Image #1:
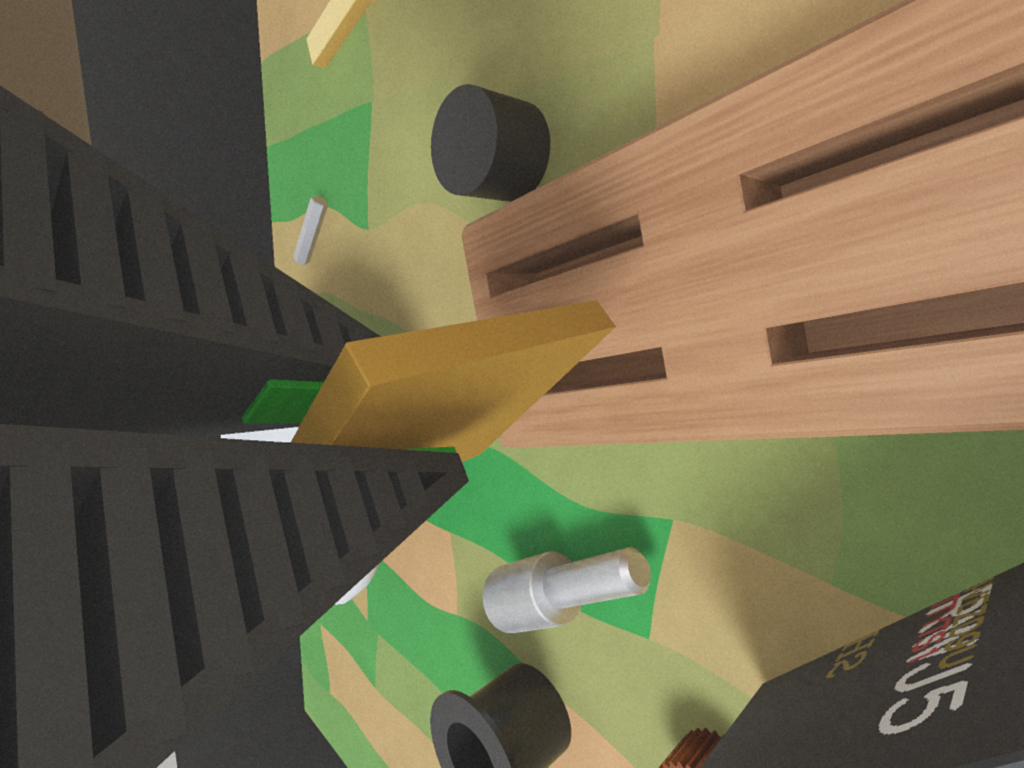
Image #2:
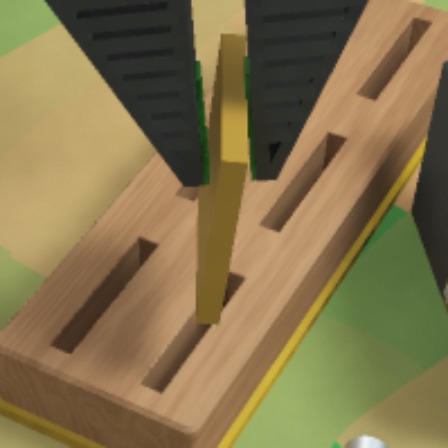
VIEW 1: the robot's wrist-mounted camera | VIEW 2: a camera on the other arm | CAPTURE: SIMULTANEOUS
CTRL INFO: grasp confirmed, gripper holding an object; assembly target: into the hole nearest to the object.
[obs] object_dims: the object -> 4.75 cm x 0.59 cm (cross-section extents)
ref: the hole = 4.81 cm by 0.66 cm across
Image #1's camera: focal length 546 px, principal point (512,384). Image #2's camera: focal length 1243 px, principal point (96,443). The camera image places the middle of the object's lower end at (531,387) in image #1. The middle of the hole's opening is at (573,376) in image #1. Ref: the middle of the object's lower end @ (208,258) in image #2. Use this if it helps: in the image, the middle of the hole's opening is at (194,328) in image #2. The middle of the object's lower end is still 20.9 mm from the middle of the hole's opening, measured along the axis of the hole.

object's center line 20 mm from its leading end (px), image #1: (460,410)
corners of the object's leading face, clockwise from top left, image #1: (597,300), (616,326), (481,453), (468,432)
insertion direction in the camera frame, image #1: [0.71, -0.14, 0.69]
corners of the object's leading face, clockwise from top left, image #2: (197,196), (219,198), (219,325), (195,323)
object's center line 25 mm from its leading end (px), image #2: (220,182)
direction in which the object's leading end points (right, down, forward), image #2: [-0.05, 0.62, 0.79]
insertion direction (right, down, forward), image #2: [0.03, 0.61, 0.79]
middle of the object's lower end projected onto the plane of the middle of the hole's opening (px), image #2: (205,314)
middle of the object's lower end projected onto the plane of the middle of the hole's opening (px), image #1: (593,373)

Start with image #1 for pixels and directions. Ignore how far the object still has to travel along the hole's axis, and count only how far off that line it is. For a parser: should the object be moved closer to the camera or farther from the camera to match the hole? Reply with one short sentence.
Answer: It should be moved farther from the camera.

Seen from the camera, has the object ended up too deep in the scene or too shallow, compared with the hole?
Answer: Too shallow

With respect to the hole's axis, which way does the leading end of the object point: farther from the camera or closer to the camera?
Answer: farther

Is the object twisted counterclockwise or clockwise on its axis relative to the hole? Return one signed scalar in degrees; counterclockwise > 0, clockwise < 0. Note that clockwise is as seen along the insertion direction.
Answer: +27

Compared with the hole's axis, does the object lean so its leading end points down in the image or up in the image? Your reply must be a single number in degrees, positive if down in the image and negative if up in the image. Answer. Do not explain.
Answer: -4

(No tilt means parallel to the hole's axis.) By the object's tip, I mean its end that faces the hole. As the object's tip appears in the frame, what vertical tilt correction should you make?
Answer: Tip tilted down
